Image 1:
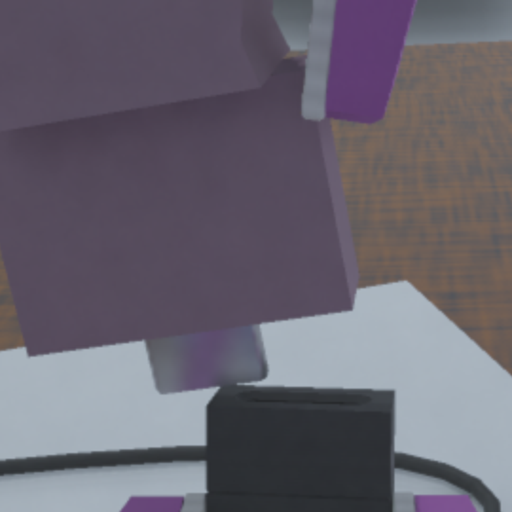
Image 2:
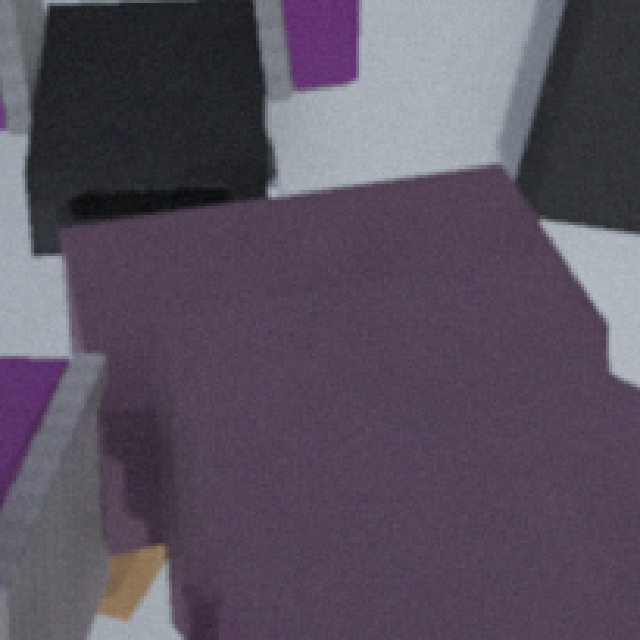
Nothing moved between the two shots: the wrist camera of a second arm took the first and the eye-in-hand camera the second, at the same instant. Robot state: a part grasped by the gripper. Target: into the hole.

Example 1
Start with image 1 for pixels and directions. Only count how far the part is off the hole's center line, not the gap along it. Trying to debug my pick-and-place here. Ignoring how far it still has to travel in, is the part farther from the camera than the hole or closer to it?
Farther

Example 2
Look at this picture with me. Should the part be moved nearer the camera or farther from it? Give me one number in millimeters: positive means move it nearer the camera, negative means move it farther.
+1 mm

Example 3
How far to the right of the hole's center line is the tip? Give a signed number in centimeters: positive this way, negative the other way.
-0.9

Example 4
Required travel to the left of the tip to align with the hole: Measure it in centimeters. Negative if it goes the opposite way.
-0.9

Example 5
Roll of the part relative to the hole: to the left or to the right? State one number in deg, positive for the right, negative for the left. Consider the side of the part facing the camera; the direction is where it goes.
0.0

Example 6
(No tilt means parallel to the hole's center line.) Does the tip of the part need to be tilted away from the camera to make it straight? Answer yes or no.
no

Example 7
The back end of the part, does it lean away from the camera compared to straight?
No

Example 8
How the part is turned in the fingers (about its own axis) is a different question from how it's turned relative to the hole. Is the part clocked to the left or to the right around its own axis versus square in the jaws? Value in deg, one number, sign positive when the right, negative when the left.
2.2
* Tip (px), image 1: [212, 384]
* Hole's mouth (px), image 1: [303, 397]
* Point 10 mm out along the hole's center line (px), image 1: [303, 301]
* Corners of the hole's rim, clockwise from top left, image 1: [245, 392], [364, 396], [363, 403], [240, 399]
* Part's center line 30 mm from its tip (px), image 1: [150, 101]
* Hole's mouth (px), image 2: [149, 208]
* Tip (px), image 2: [270, 207]
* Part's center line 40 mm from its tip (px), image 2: [399, 522]
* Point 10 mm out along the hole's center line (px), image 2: [145, 294]
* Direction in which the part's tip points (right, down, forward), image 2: [-0.31, -0.30, 0.90]
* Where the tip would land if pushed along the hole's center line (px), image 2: [270, 198]
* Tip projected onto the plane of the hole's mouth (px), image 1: [212, 395]

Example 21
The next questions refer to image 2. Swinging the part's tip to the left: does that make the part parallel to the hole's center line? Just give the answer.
No

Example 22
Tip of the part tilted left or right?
Left

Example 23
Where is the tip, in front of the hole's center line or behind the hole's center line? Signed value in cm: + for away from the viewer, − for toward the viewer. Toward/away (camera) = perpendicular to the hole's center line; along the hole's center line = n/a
-0.1

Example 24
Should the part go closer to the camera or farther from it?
Farther
